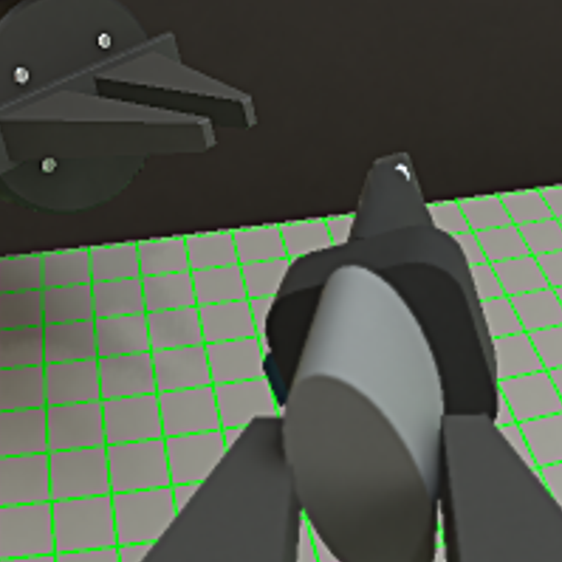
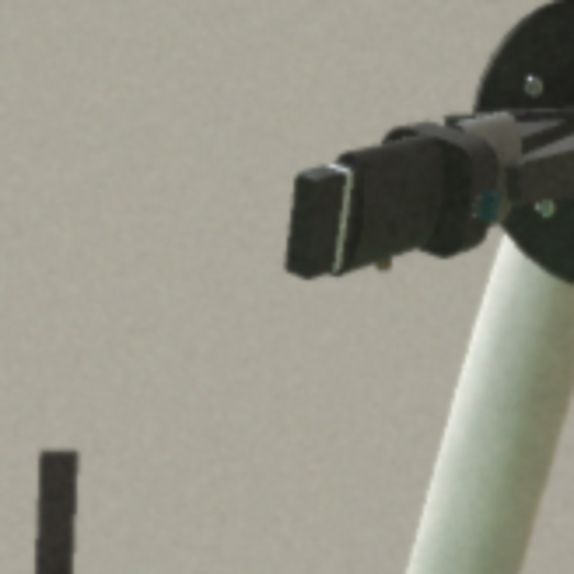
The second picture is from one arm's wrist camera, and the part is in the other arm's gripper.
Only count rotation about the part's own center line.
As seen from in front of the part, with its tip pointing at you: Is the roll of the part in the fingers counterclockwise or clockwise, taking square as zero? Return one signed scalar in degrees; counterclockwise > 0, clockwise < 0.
-18
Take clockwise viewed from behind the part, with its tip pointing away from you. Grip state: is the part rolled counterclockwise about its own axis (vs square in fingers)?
yes
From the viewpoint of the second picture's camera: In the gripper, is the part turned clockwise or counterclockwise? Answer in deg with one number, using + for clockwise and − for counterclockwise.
18
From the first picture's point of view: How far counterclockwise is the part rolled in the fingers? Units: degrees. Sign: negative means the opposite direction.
18
